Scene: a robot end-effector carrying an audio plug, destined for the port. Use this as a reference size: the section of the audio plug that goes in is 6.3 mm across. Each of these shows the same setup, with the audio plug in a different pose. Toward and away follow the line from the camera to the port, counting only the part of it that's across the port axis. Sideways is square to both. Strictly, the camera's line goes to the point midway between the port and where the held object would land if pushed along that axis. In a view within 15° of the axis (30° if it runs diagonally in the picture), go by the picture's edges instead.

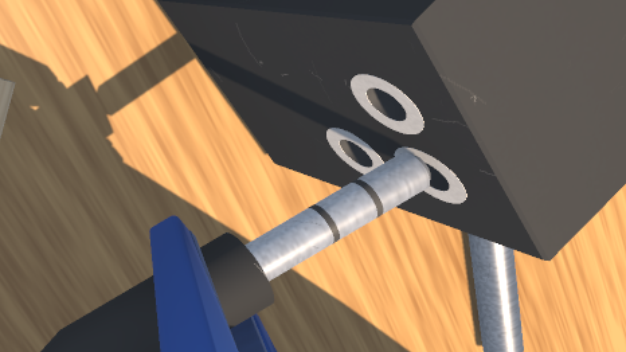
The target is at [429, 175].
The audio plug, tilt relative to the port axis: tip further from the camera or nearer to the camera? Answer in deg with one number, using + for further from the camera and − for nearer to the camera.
+5
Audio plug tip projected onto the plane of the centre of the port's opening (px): [422, 164]

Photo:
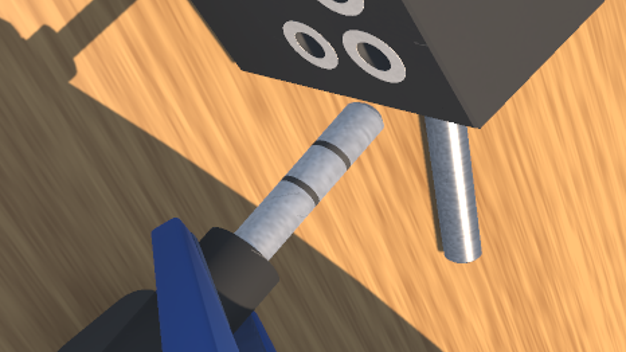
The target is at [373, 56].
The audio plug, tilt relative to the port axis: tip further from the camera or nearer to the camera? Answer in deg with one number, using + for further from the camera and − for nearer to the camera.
+6
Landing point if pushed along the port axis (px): [417, 62]

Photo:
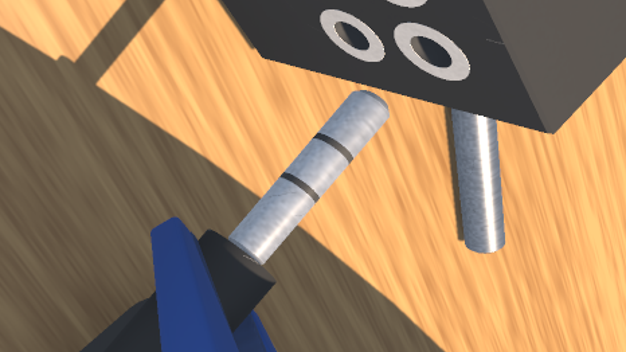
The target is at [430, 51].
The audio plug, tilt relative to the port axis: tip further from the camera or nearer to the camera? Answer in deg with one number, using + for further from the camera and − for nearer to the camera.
-3
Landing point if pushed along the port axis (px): [421, 49]

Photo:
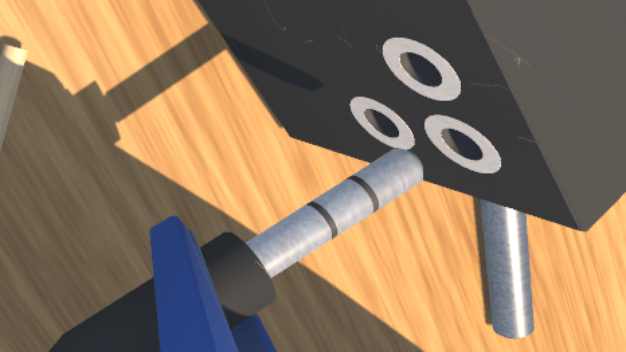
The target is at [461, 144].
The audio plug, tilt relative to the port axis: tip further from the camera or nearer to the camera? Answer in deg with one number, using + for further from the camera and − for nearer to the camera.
+7
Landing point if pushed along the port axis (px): [434, 139]

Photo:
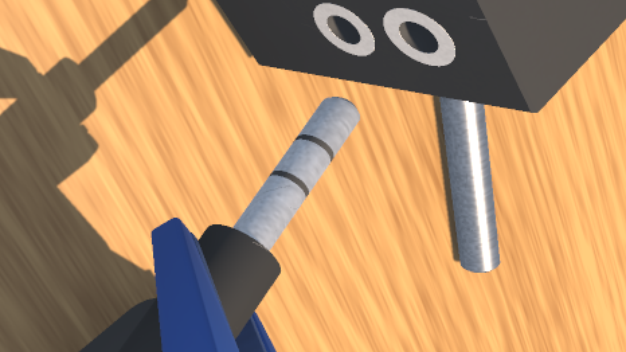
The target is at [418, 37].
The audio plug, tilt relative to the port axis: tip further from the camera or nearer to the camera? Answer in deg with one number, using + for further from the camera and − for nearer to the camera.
+9
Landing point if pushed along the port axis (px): [398, 48]

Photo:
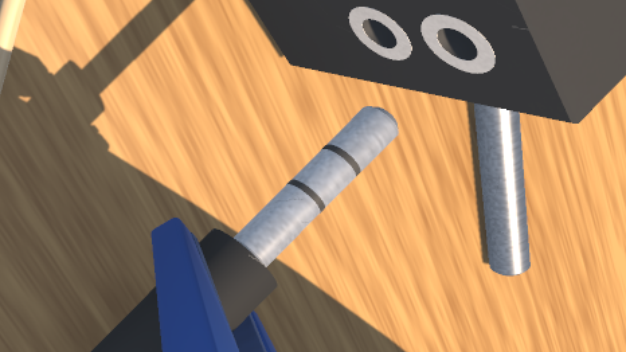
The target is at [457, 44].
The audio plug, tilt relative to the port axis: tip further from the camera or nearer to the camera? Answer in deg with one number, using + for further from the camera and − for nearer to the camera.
0
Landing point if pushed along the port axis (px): [457, 44]

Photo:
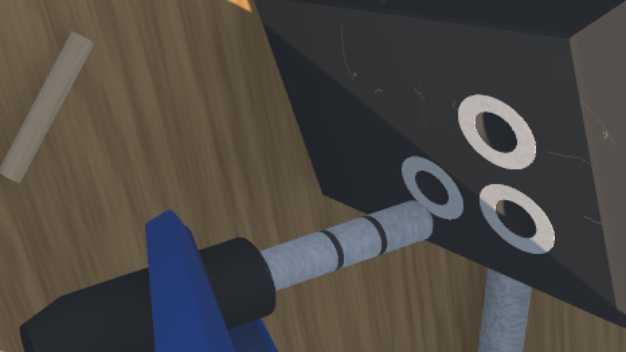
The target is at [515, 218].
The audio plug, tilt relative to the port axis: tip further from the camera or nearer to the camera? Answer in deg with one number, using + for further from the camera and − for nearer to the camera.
+9
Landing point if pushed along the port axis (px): [453, 197]

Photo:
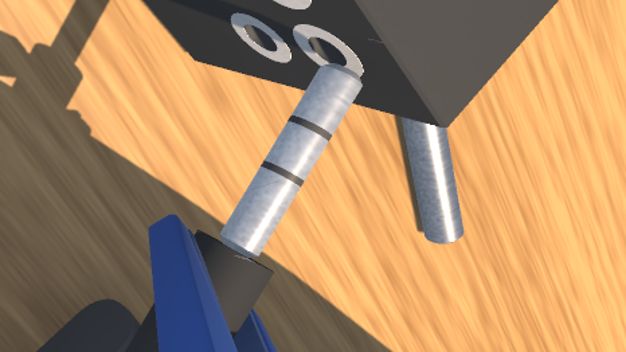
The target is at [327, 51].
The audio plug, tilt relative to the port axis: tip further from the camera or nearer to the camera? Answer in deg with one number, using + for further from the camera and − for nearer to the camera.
-9
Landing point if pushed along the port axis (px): [354, 59]
